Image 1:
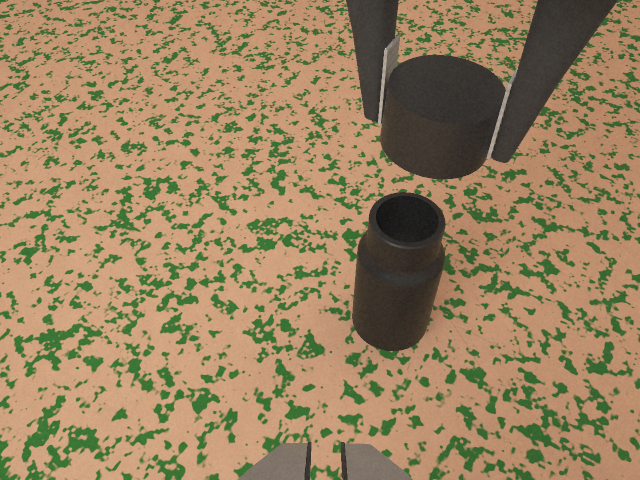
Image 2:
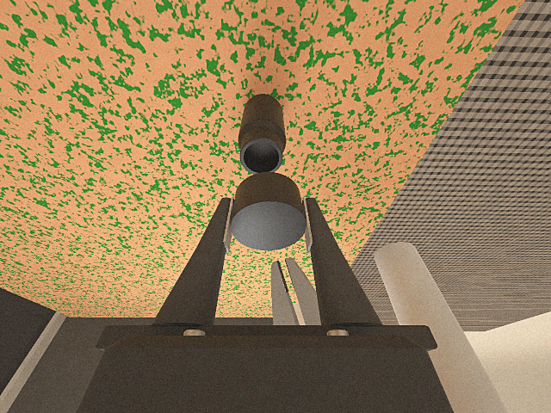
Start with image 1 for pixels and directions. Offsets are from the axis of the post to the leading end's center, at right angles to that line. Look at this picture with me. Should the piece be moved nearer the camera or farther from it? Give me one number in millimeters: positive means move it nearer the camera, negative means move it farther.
-1.1 mm
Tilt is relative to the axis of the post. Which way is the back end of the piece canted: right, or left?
It's canted right.
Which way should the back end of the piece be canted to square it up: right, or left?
It should be canted left.
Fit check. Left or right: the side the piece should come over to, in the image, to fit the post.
Left
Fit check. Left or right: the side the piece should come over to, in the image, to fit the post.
Left
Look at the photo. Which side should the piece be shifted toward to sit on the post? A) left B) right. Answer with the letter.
A
